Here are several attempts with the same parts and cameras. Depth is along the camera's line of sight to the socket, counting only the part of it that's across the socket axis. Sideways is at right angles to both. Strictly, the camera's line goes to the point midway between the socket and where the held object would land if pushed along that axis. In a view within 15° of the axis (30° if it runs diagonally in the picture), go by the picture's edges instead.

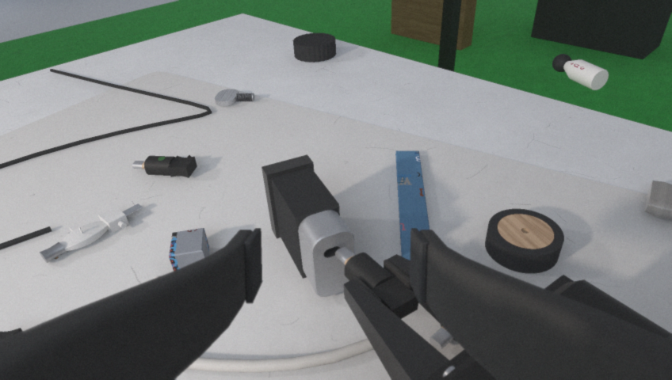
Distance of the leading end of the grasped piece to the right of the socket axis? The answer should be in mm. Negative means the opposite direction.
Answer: 3.6

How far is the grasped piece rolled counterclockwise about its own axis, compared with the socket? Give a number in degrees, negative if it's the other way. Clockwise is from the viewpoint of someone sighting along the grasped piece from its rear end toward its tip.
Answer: -6

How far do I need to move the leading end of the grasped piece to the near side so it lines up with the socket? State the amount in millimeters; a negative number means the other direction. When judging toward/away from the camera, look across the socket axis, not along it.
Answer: 1.7

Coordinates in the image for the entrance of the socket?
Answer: (332, 252)

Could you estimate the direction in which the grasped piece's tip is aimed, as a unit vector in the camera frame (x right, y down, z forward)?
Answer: [-0.58, -0.45, 0.68]

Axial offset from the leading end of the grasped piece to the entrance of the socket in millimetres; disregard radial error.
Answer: 1.1 mm

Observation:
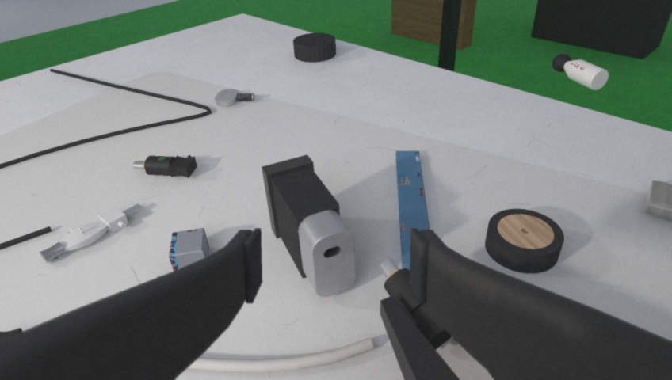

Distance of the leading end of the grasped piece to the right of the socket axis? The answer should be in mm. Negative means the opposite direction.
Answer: 17.0

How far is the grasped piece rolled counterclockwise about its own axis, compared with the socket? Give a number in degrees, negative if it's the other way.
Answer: 31

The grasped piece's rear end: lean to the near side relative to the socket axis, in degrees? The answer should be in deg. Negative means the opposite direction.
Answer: -1

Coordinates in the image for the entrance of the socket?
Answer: (332, 252)

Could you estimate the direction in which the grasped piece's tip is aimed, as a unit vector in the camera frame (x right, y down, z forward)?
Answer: [-0.40, -0.55, 0.74]

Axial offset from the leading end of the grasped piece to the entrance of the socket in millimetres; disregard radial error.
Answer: 17.6 mm

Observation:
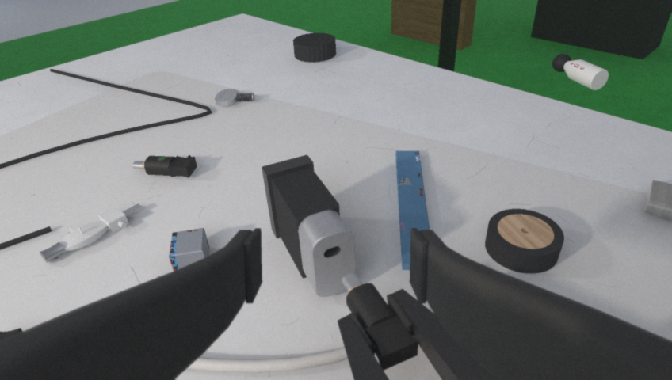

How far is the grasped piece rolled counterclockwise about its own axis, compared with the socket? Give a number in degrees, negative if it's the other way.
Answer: 0

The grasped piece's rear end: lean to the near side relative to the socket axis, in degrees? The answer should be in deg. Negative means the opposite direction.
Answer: 0

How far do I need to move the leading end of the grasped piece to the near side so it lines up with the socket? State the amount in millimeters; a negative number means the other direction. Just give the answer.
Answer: -0.3

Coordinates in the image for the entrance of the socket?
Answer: (332, 252)

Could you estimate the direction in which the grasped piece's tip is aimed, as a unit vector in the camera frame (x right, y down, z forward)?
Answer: [-0.41, -0.52, 0.75]

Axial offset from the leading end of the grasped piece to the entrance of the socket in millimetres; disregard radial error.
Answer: 18.2 mm

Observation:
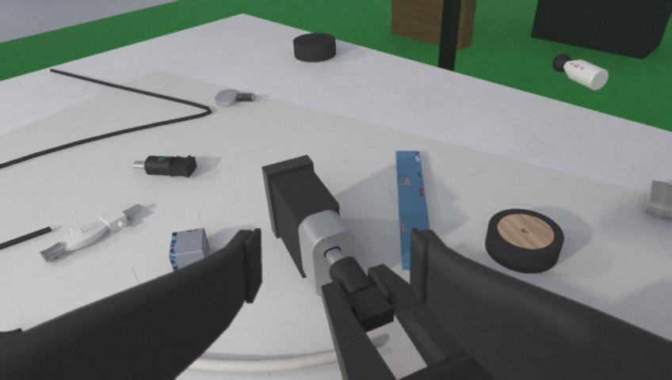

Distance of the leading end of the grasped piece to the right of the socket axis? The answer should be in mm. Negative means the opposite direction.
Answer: 0.0

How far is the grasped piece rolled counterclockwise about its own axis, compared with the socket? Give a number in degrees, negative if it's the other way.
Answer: 0

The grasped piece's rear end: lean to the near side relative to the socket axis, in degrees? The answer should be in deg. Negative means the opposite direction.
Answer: 0

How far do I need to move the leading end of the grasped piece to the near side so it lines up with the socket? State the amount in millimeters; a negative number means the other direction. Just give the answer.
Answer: 0.0

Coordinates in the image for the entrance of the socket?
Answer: (332, 252)

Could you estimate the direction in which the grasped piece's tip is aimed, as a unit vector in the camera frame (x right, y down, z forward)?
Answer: [-0.41, -0.52, 0.75]

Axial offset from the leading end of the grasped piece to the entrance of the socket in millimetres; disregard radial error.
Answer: 0.3 mm

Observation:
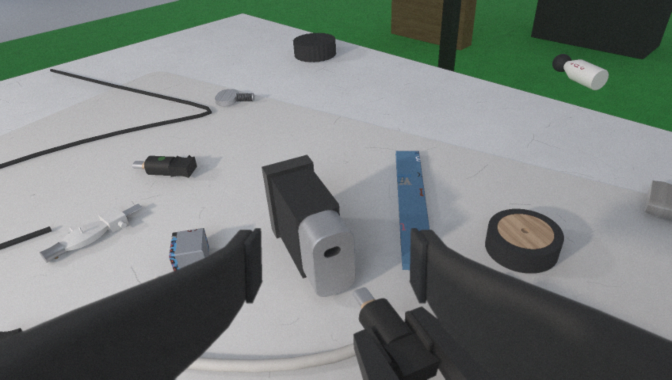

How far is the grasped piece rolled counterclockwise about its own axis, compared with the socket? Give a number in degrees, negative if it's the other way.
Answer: -6

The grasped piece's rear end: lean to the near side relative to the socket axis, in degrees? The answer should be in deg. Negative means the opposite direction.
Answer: -1

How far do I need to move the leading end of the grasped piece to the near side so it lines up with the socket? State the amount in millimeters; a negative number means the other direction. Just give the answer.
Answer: -1.7

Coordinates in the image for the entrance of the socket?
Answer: (332, 252)

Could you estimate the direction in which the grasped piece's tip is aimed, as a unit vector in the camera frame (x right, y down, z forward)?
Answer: [-0.45, -0.51, 0.74]

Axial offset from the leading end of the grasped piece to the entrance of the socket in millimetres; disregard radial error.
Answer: 28.8 mm

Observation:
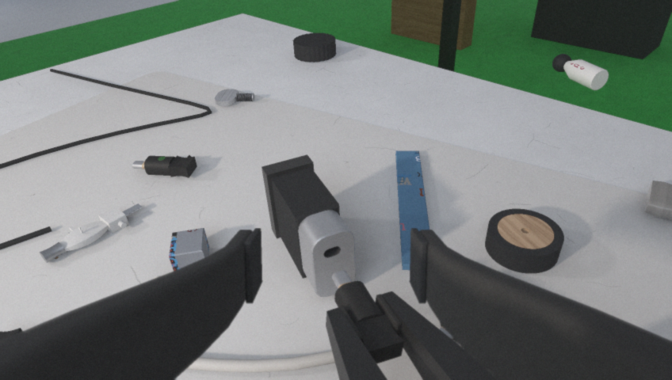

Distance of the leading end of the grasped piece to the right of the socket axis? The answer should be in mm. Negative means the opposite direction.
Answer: -2.9

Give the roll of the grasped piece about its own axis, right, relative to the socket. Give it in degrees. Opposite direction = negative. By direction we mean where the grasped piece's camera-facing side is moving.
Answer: 7

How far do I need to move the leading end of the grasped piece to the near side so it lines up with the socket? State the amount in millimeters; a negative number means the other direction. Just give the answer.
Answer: -2.2

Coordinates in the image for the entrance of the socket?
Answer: (332, 252)

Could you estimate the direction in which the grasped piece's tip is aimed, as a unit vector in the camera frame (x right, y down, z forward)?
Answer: [-0.38, -0.53, 0.76]

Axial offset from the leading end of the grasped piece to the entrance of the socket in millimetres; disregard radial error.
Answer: 15.4 mm

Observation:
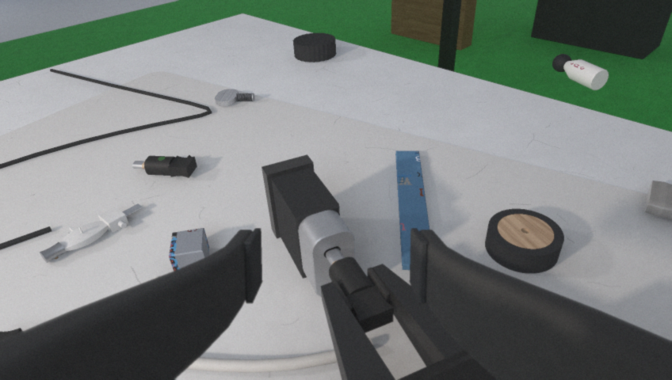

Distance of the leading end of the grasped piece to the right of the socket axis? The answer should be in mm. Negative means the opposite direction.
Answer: -0.1

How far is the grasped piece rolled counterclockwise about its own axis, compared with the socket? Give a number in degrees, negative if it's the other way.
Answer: 0

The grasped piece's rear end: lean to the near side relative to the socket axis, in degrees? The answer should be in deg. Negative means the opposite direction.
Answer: 0

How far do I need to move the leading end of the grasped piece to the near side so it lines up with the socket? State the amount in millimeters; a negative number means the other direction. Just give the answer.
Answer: 0.2

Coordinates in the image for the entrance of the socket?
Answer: (332, 252)

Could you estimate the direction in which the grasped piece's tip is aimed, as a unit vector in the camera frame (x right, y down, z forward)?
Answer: [-0.40, -0.52, 0.75]

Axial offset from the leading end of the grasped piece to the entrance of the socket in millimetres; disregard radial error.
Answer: 0.2 mm

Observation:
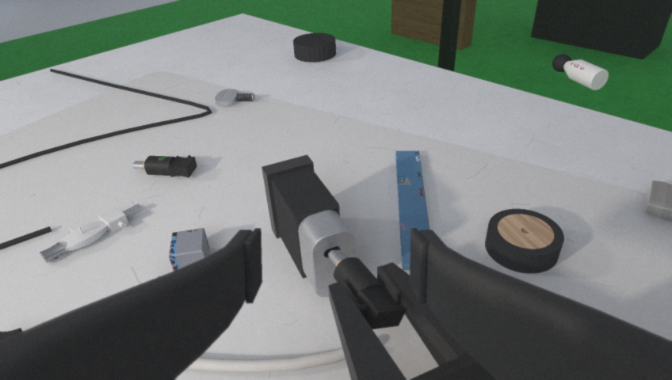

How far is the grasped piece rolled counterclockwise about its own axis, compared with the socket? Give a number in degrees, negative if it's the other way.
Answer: -26

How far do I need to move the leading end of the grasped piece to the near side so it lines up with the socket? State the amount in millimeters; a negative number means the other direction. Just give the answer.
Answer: -1.2

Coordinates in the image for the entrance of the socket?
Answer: (332, 252)

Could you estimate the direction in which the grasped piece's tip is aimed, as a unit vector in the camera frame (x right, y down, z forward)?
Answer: [-0.49, -0.49, 0.72]

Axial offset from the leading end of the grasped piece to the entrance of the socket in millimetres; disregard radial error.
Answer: 2.7 mm
